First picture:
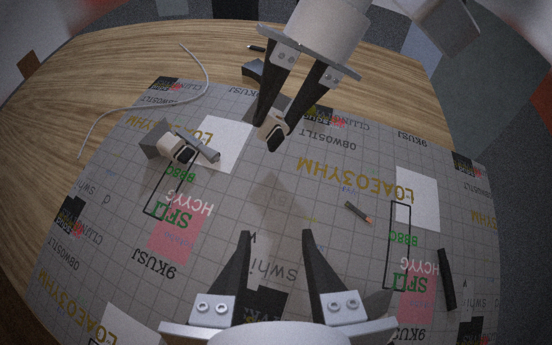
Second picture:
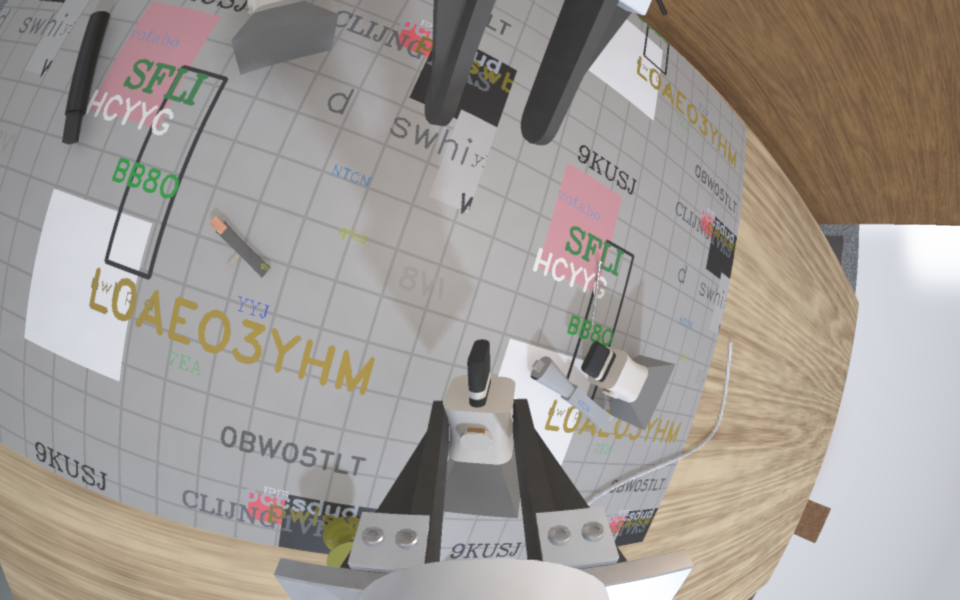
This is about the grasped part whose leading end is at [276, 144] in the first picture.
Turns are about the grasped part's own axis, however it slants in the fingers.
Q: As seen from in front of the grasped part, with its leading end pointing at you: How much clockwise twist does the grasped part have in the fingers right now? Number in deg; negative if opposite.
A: 9
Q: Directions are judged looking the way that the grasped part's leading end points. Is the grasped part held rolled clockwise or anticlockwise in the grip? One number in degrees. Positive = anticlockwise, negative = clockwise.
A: 9
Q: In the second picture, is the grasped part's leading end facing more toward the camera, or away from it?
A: toward
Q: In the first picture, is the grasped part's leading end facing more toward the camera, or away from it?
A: toward
